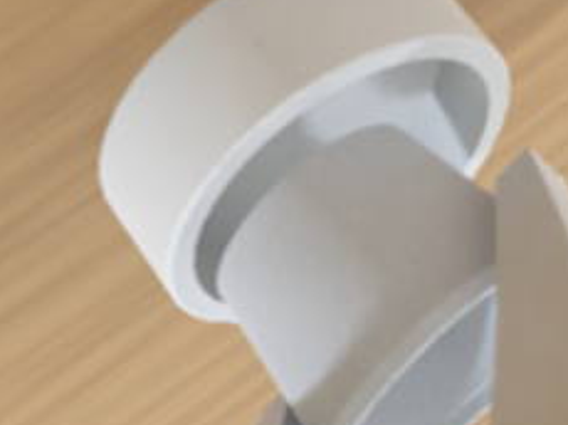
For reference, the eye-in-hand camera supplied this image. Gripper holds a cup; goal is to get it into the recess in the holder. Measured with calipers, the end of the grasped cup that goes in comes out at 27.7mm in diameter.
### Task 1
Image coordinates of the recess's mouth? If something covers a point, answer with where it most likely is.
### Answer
[347, 188]
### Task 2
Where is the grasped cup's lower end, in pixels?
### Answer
[315, 216]
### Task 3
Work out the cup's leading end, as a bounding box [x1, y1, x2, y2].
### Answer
[217, 123, 408, 304]
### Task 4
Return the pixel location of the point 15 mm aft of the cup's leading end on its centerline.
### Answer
[402, 308]
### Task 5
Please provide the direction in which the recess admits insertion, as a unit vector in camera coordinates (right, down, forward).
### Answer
[-0.57, -0.72, 0.40]
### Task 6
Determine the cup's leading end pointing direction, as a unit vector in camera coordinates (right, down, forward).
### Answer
[-0.66, -0.68, 0.32]
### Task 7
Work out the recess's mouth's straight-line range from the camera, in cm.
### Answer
19.2 cm
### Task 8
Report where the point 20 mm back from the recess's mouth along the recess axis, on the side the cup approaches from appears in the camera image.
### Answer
[445, 316]
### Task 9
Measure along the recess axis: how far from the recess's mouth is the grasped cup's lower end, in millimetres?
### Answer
2.3 mm
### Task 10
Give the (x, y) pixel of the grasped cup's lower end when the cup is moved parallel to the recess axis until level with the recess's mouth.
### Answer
[304, 201]
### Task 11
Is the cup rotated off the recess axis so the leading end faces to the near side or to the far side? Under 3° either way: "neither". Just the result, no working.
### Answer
near side
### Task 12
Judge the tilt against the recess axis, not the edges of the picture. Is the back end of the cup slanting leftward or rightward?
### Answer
It slants rightward.
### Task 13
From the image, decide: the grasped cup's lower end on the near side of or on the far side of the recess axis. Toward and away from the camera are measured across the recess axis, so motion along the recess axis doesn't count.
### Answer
near side
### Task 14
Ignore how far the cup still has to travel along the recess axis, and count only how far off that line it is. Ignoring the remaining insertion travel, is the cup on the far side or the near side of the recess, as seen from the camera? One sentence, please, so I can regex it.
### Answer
It is on the near side.
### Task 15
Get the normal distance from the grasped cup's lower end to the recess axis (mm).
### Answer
6.0
